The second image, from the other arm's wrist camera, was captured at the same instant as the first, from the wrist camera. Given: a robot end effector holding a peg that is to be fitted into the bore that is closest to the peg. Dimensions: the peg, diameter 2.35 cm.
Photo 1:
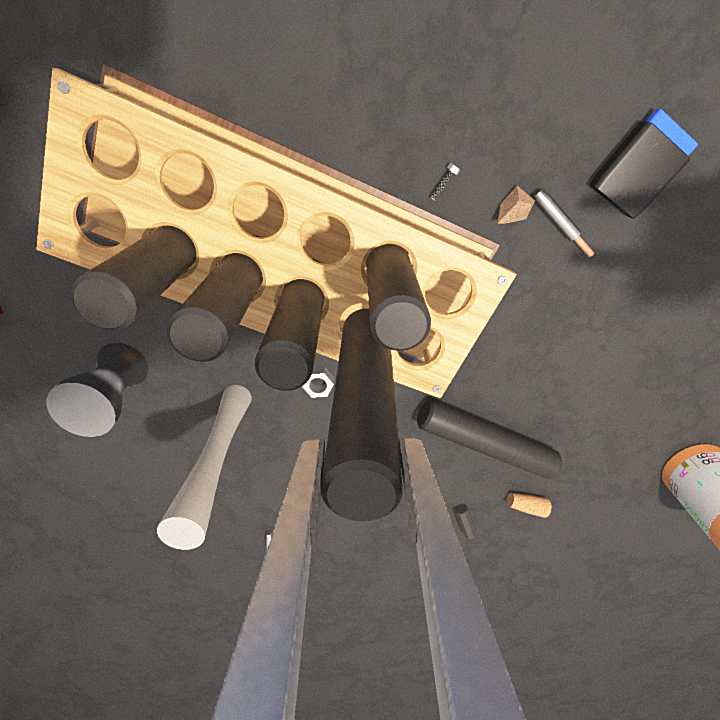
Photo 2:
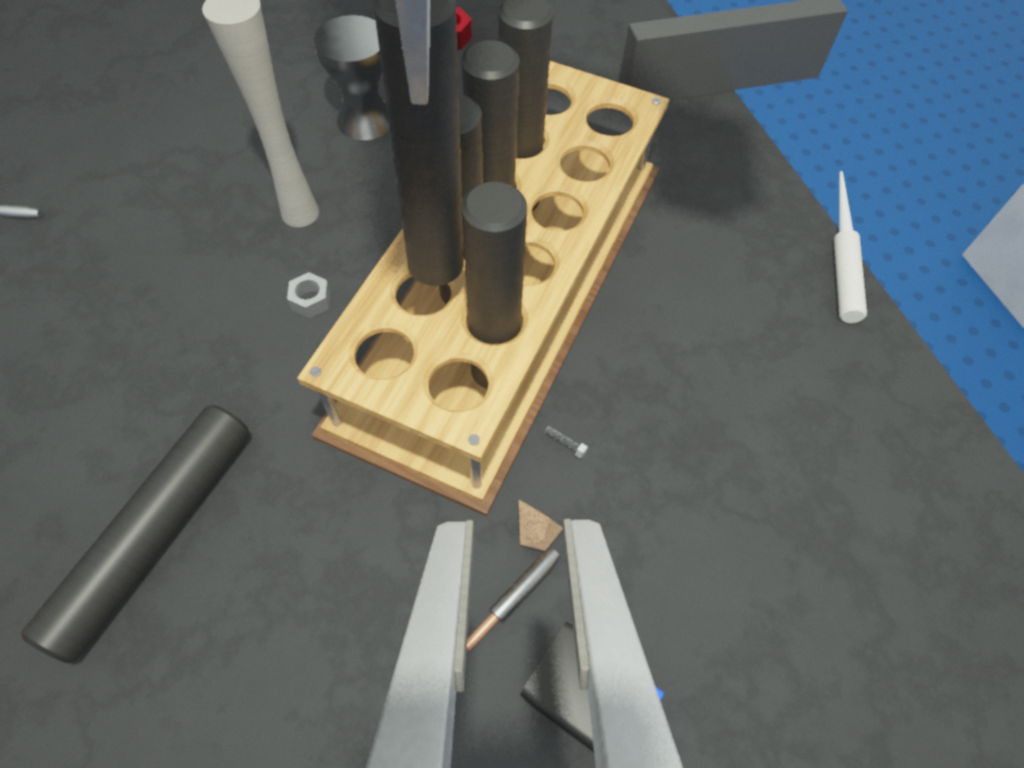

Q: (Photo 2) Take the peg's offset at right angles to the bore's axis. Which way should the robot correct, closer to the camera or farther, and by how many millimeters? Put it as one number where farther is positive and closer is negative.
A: +3.2 mm

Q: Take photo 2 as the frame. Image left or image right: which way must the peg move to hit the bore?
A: Image left

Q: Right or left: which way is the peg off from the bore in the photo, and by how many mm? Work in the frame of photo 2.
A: Right, 6.8 mm

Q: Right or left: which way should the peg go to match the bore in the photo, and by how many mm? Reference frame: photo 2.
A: Left, 6.8 mm

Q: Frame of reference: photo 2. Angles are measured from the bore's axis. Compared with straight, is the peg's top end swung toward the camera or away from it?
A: The top end is swung away from the camera.

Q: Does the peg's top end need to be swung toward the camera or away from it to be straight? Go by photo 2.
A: The top end needs to be swung toward the camera.

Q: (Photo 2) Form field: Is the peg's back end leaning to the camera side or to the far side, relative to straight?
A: The back end leans 2° to the far side.
